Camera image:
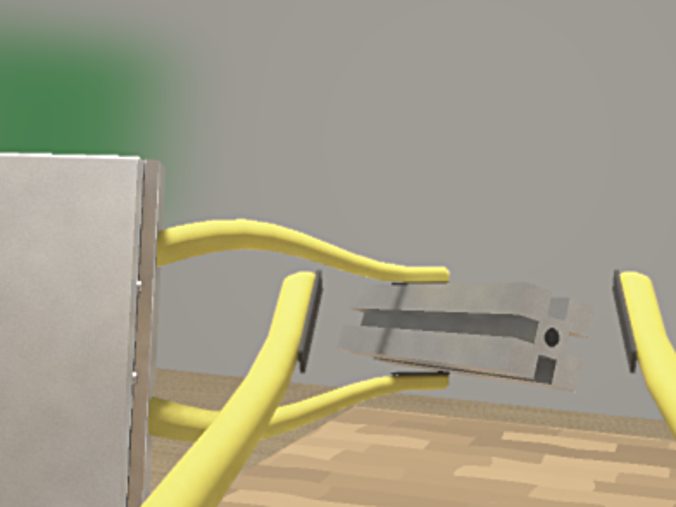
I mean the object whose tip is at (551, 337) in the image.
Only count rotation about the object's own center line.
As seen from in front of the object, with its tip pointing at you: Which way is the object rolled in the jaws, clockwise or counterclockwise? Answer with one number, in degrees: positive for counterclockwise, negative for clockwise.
-16

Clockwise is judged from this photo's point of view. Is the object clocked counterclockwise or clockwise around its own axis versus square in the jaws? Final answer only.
Clockwise

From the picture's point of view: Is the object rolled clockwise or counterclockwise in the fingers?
Clockwise

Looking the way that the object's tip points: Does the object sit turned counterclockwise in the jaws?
Yes
